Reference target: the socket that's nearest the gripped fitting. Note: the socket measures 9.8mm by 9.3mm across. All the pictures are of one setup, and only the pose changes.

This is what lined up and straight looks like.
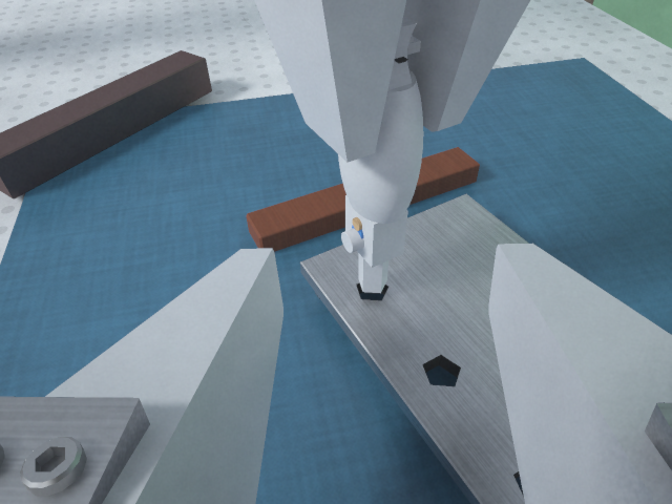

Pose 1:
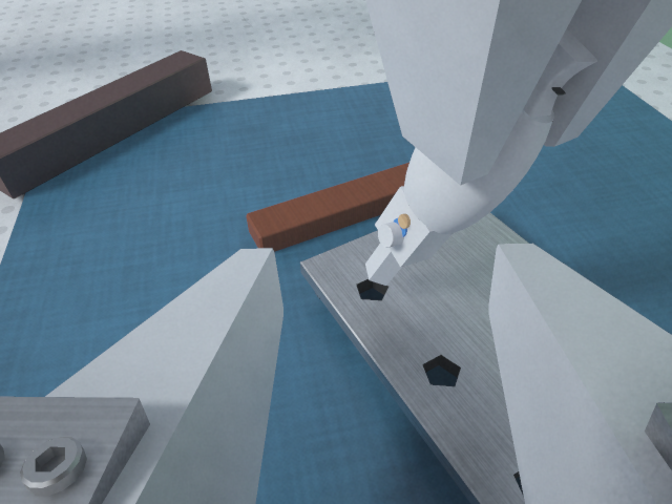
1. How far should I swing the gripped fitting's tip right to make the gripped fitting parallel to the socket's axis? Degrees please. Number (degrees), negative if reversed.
22
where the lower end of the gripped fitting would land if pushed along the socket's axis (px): (377, 296)
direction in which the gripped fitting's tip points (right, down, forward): [-0.34, 0.56, 0.76]

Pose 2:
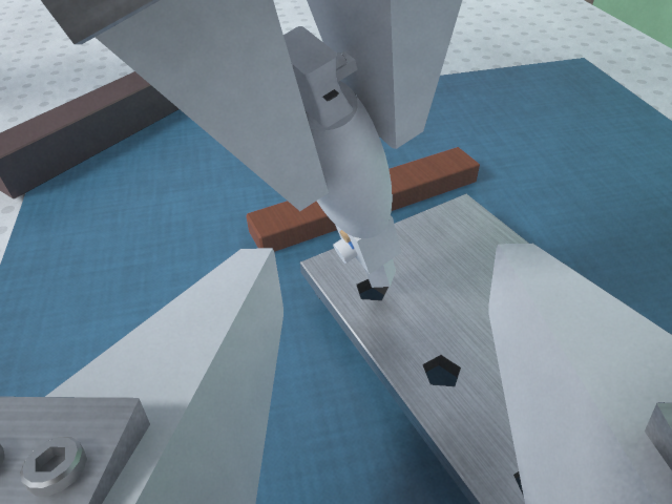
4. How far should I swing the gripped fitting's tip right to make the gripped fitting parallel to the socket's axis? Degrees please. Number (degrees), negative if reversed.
-12
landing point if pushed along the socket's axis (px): (380, 290)
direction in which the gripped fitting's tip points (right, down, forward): [0.25, 0.55, 0.80]

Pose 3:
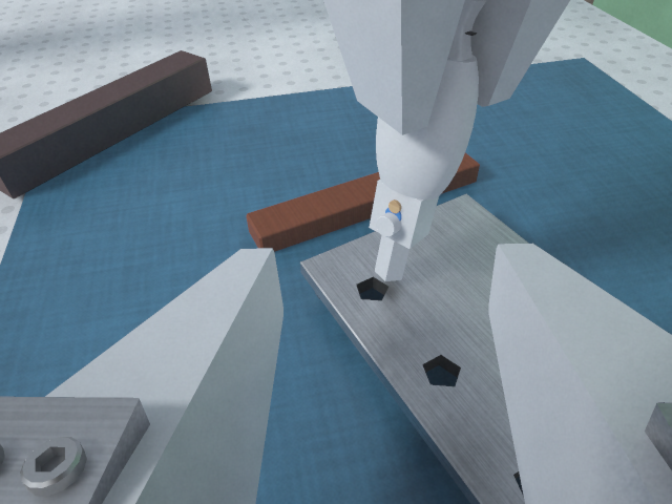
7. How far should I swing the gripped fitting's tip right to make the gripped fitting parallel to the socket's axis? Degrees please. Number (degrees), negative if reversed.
7
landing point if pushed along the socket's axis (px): (388, 281)
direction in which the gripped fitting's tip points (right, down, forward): [-0.11, 0.79, 0.60]

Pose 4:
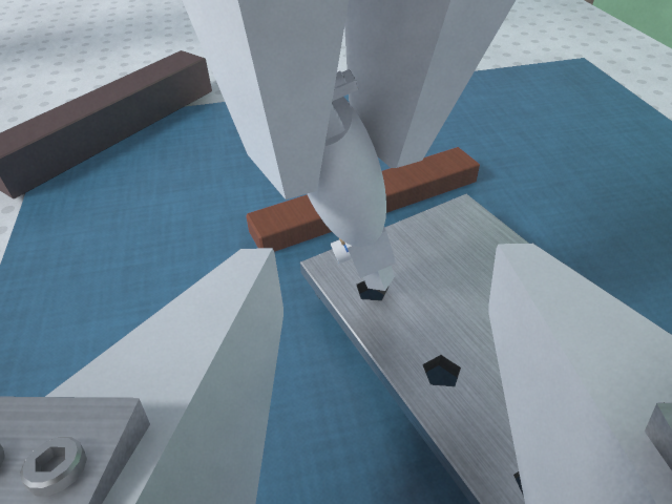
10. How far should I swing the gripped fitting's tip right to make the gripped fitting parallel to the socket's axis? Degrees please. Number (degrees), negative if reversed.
-12
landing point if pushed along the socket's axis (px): (379, 287)
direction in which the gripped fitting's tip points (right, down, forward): [0.25, 0.53, 0.81]

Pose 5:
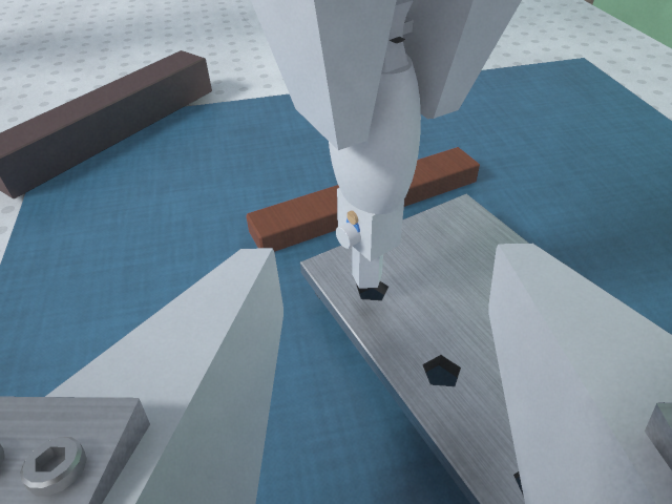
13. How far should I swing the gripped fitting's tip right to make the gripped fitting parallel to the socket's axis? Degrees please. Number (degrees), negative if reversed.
0
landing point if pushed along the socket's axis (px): (366, 294)
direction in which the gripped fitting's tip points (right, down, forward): [0.02, 0.72, 0.70]

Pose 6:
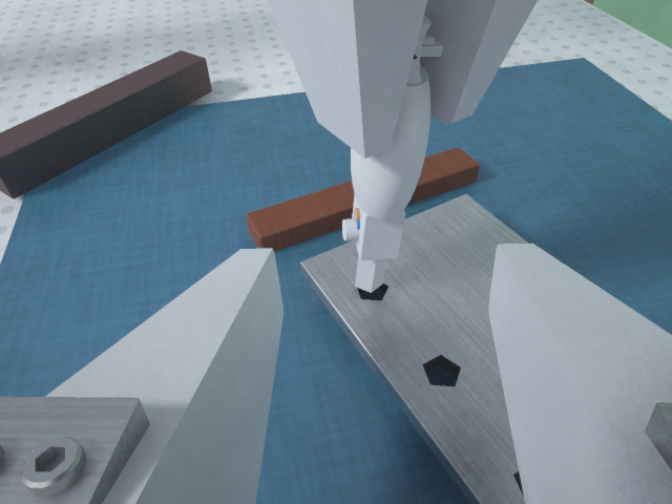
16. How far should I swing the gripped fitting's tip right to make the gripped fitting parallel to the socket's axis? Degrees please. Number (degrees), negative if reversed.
4
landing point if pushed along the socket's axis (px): (367, 286)
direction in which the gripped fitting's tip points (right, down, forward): [-0.06, 0.75, 0.66]

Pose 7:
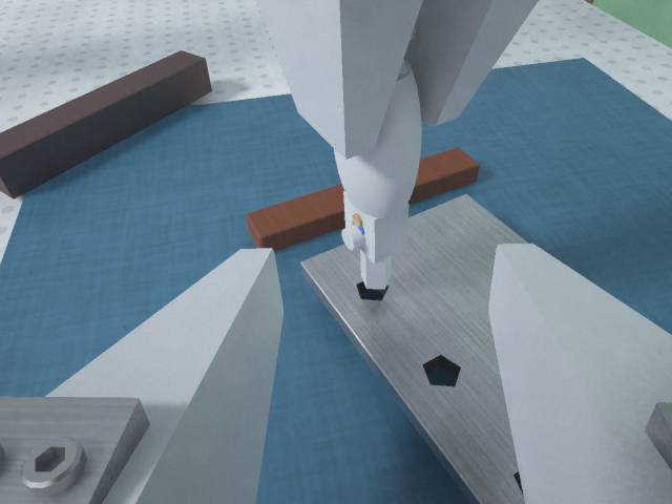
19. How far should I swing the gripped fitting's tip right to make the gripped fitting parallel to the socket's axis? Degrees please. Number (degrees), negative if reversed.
-2
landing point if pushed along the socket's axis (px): (375, 293)
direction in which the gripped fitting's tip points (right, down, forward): [0.06, 0.71, 0.71]
